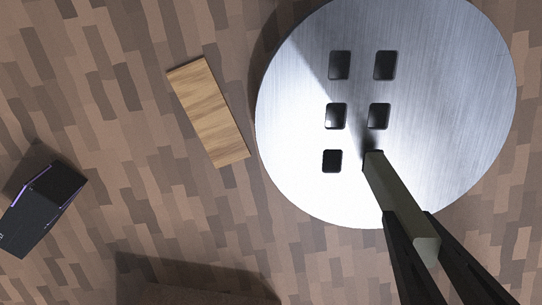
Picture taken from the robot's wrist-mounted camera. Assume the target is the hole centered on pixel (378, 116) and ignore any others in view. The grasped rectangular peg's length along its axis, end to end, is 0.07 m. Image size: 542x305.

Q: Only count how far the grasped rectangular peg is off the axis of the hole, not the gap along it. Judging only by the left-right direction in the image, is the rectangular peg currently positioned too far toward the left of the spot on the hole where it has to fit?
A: Yes

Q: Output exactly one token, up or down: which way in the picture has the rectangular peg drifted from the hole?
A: down

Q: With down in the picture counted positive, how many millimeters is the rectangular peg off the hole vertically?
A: 24.2 mm

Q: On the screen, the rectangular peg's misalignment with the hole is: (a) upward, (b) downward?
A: (b) downward
